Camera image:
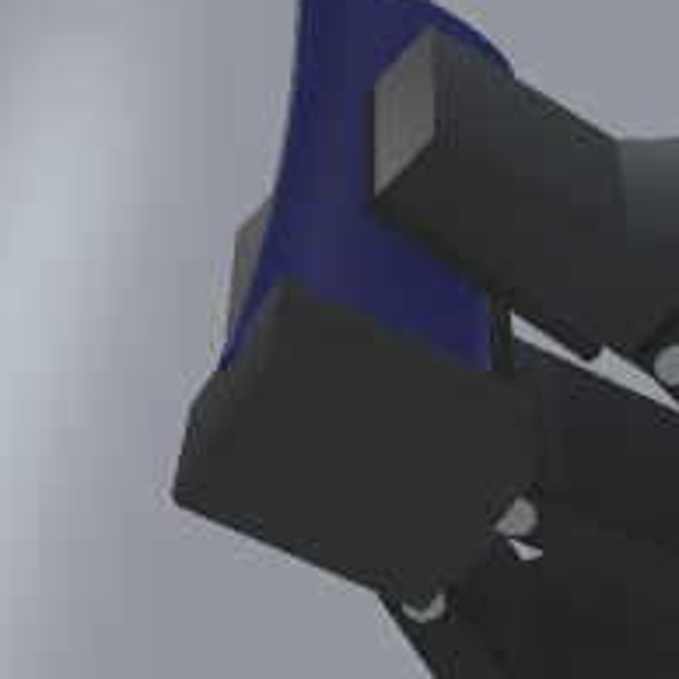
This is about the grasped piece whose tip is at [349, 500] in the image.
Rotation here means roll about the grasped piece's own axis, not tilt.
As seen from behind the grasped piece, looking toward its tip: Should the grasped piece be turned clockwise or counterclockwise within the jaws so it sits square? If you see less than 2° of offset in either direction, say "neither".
Counterclockwise
